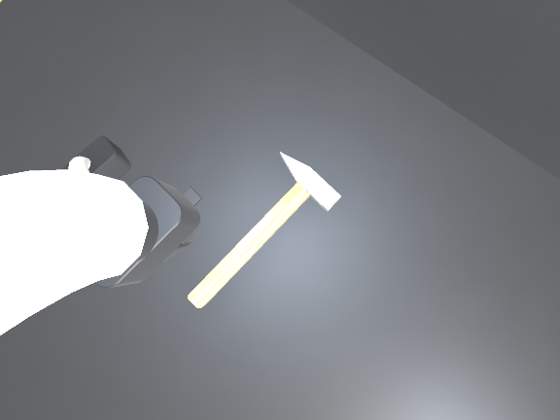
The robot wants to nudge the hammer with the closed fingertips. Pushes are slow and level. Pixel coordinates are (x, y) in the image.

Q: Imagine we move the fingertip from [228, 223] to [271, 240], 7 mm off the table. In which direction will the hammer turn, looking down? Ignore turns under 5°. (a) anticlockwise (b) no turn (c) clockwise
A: a
